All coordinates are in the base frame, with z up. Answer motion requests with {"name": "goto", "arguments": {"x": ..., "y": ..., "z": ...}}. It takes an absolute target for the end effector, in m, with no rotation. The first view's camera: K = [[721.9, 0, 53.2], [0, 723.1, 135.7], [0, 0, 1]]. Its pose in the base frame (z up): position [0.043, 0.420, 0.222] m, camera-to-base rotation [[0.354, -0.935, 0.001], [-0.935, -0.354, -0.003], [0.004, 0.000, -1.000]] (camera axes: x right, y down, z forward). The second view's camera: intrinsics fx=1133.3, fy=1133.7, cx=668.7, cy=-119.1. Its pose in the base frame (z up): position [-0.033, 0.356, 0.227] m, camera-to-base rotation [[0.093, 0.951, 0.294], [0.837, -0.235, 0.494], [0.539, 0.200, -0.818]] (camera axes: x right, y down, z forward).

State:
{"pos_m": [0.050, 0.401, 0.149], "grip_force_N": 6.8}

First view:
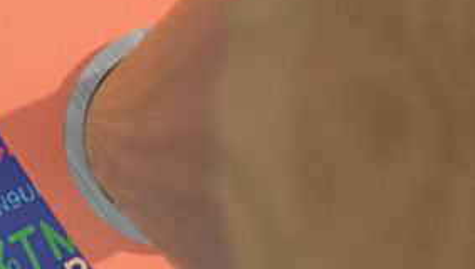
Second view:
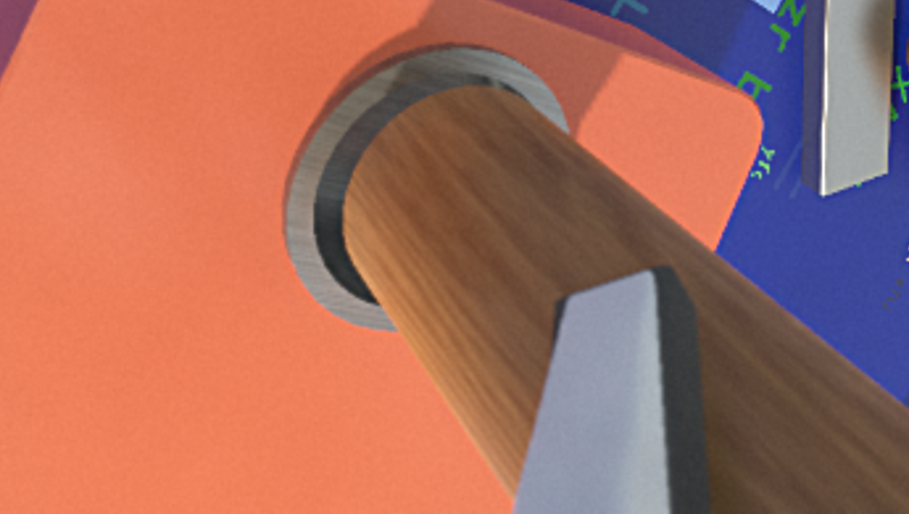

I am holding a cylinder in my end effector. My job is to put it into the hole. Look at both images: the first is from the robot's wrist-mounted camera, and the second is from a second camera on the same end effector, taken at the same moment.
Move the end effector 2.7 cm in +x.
{"name": "goto", "arguments": {"x": 0.077, "y": 0.401, "z": 0.149}}
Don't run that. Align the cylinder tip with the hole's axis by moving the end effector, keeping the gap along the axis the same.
{"name": "goto", "arguments": {"x": 0.051, "y": 0.400, "z": 0.149}}
